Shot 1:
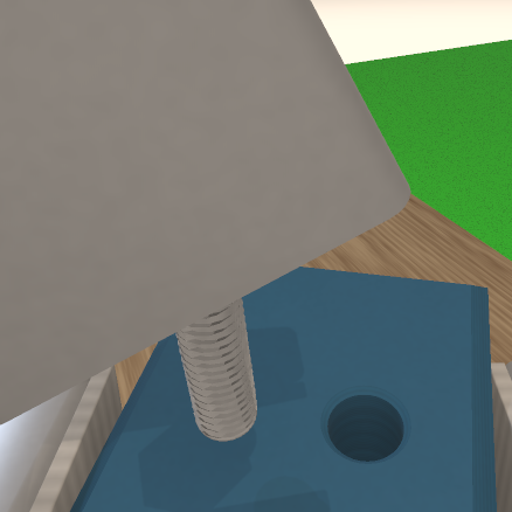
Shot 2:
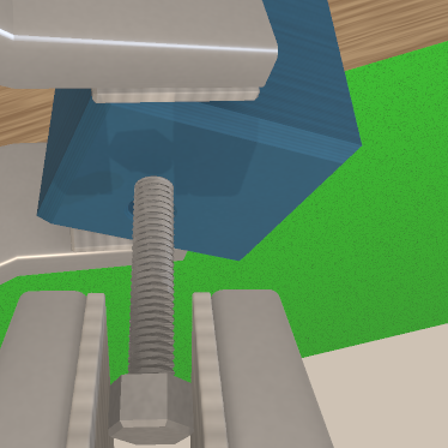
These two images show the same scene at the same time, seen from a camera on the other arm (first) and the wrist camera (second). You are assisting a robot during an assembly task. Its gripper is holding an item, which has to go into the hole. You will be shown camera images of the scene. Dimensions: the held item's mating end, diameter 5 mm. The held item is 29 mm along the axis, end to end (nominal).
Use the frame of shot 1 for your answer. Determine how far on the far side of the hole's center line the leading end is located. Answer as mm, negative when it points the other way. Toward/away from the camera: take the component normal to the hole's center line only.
-0.3
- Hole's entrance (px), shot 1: (365,422)
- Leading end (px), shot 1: (227,415)
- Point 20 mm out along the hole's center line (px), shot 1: (369,235)
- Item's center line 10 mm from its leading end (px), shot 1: (211,328)
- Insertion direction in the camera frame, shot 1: [0.04, 0.82, 0.57]
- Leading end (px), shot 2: (153,186)
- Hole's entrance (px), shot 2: (150,211)
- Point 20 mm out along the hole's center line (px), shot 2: (147,353)
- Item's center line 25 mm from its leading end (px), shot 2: (150,395)
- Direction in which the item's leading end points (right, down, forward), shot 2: [0.02, -0.78, 0.63]
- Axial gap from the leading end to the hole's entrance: 3.1 mm
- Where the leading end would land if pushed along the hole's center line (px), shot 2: (154,165)
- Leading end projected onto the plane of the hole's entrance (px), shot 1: (231,438)
